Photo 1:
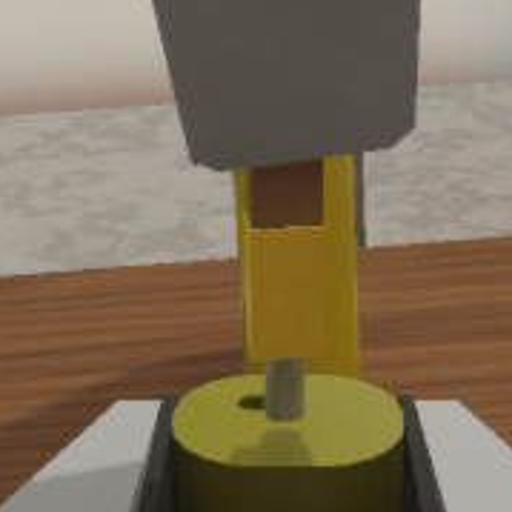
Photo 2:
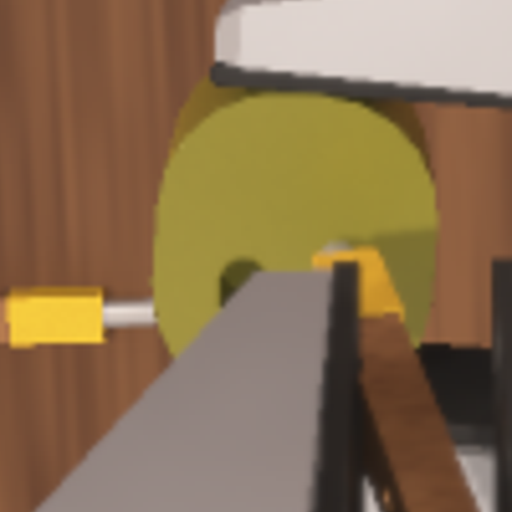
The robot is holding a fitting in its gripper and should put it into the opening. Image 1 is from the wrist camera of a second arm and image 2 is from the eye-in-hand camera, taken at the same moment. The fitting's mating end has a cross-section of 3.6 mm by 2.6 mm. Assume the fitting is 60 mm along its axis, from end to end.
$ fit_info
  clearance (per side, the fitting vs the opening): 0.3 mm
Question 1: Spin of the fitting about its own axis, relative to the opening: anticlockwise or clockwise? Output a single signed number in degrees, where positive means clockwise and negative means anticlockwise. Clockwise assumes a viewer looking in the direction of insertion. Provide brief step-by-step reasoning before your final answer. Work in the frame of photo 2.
Across its tip, its midline runs from (317, 270) to (356, 266)
Matched to the opening, that would run from (317, 267) to (356, 269)
So it's rolled about 9° anticlockwise
Final answer: -9
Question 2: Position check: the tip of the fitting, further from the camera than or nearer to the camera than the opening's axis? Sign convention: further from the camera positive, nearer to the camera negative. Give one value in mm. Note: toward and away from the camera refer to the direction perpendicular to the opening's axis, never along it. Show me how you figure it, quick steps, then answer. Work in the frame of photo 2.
Photo 2: tip at (337, 268), opening at (243, 290)
Photo 1: tip at (284, 414), opening at (259, 401)
Let g be the gap along the axis, d the offset away from photo 2's camera, and s the offset to the right in photo 2
s ≈ 6.0 mm
In photo 2 it looks -2.0 mm out along the axis: 0.29 g + 0.95 d - 0.06 s = -2.0
In photo 1 it looks -1.1 mm out along the axis: 0.9 g - 0.44 s = -1.1
Solving: g = 1.7 mm, d = -2.2 mm
Final answer: -2.2
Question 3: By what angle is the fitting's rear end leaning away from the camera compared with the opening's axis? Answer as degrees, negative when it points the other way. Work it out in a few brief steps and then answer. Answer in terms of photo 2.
Tip at (337, 268)
30 mm back along its center line: (398, 434)
If it were straight, that would be at (340, 431)
The difference has a component of 1.9 px further from the camera
At about 18.39 px/mm, that's 1.9 / 18.39 = 0.1 mm
Its rear end leans asin(0.1 / 30) = 0° that way
Final answer: 0
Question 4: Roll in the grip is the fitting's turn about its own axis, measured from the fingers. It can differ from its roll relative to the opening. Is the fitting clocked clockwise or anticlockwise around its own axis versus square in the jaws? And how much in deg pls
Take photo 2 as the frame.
Anticlockwise, 4°
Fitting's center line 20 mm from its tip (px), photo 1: (284, 210)
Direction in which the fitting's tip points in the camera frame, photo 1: [0.00, 0.92, 0.38]
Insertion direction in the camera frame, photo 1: [0.00, 0.96, 0.28]
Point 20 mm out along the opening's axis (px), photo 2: (233, 393)
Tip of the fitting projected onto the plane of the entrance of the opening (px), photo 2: (336, 260)
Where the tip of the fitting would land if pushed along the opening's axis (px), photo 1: (284, 431)
